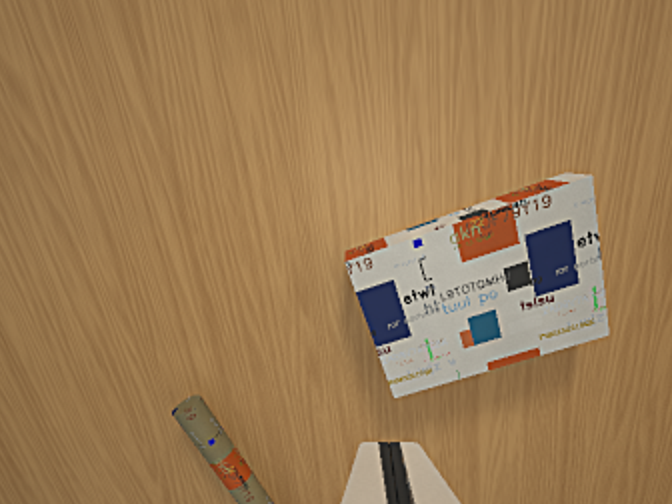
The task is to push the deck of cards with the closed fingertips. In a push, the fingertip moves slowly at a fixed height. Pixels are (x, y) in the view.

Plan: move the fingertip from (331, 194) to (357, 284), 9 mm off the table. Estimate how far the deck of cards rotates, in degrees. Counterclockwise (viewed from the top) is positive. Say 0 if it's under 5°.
15
